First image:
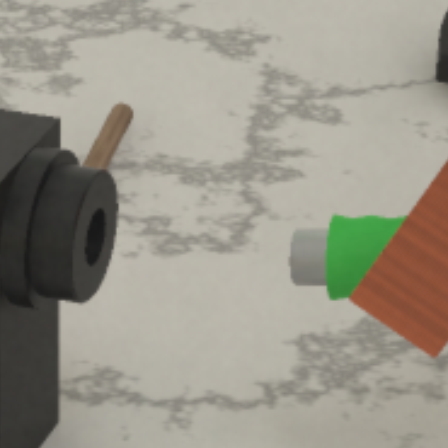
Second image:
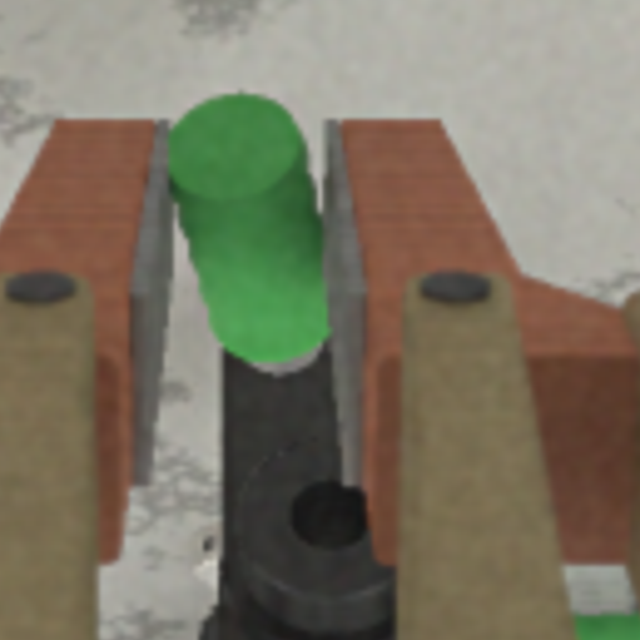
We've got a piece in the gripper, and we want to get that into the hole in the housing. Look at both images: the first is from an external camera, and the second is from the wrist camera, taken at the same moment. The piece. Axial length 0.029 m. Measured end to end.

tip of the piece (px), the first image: (295,256)
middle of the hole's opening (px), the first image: (95,237)
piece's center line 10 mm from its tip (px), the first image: (365,258)
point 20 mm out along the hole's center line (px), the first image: (226,259)
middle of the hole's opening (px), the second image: (330,514)
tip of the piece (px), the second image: (282,338)
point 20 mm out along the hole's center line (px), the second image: (326,395)
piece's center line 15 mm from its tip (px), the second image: (257,245)
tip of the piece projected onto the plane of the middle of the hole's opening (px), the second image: (292,516)
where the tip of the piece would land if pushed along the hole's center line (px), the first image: (105,225)
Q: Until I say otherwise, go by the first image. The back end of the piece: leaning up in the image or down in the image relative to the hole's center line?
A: up
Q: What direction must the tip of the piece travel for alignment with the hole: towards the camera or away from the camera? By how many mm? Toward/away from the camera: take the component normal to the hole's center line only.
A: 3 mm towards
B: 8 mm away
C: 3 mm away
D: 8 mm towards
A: A
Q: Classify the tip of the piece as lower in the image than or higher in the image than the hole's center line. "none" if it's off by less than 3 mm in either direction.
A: none
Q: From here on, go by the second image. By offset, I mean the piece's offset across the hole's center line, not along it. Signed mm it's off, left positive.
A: 4 mm
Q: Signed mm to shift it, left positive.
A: -4 mm
